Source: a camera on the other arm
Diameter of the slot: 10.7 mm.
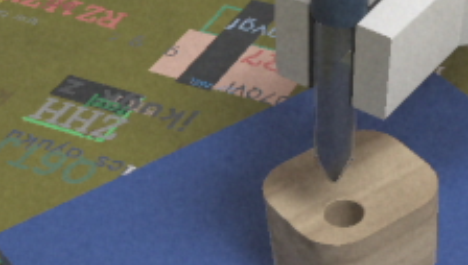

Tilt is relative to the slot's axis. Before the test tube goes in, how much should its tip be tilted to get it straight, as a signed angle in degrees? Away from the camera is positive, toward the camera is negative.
-3°

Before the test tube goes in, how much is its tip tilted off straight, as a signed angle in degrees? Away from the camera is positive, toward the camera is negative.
+3°

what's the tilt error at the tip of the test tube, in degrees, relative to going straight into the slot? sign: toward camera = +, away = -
-3°

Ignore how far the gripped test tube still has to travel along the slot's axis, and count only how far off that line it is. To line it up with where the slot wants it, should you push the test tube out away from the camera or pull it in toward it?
Pull in

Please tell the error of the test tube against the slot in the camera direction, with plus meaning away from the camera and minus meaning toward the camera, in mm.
+1.8 mm

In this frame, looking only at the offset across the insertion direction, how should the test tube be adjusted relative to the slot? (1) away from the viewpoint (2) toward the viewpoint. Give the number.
2

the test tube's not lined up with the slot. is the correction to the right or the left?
to the right

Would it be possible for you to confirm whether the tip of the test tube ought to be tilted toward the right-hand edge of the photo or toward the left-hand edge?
It ought to be tilted toward the right-hand edge.

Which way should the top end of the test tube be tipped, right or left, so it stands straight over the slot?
It should be tipped left.
